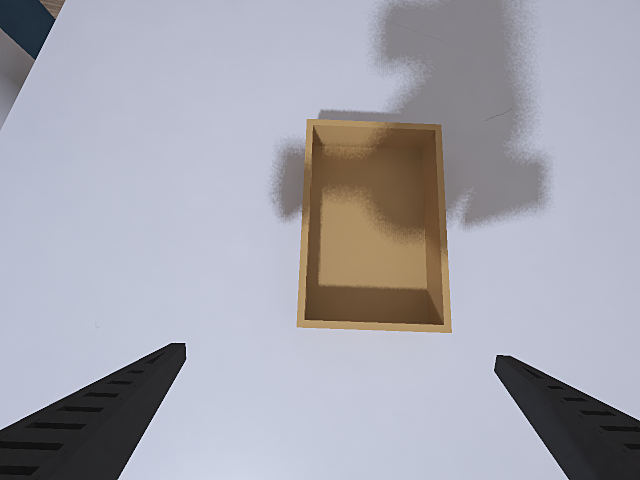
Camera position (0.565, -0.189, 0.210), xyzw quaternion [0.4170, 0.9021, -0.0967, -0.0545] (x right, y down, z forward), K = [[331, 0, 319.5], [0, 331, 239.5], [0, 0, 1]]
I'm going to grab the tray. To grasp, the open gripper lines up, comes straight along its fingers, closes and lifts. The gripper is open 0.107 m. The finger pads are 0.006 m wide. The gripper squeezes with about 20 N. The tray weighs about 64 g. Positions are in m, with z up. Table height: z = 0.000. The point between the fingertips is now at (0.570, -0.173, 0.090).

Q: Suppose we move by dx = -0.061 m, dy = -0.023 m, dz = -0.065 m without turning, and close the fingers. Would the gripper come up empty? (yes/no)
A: no

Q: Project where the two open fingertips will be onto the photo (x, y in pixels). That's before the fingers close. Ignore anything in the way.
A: (276, 227) and (460, 235)

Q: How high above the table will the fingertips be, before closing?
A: 0.025 m

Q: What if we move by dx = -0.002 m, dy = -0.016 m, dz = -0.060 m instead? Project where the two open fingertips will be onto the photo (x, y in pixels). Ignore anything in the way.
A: (210, 315) and (412, 323)

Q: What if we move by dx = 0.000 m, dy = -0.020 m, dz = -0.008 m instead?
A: (156, 313) and (440, 324)
